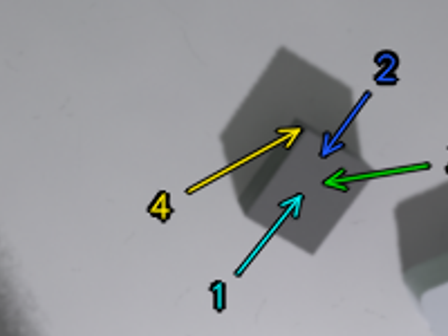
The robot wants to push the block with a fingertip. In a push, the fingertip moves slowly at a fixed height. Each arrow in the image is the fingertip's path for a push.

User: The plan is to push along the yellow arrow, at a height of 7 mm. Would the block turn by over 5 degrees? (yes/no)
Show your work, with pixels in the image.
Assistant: The push goes from (188, 191) to (298, 130).
In the image, it goes mostly right.
The center of mass is at (304, 186).
The push's line passes above the center of mass.
Pushing right, above the center of mass, turns it clockwise.
Answer: yes
